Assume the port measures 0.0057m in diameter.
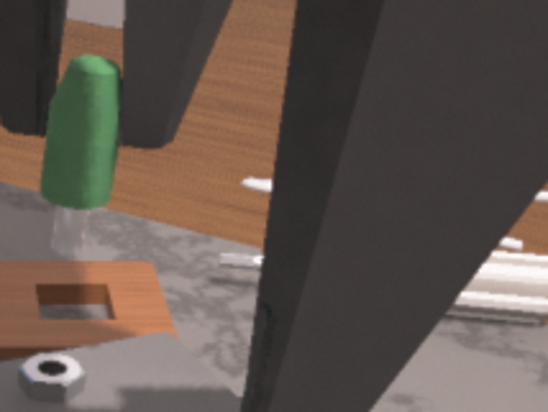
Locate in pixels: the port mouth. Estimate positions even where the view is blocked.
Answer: x=52, y=368

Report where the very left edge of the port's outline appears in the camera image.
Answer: x=37, y=367

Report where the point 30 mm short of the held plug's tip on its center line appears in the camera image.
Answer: x=92, y=81

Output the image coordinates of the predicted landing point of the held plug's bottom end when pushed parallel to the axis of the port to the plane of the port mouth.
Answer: x=57, y=363

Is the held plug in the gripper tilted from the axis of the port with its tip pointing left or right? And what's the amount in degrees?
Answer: left, 4°

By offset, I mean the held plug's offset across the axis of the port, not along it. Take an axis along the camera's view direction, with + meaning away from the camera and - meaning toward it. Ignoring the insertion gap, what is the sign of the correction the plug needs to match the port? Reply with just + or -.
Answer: -

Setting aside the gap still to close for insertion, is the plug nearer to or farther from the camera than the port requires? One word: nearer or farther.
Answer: farther
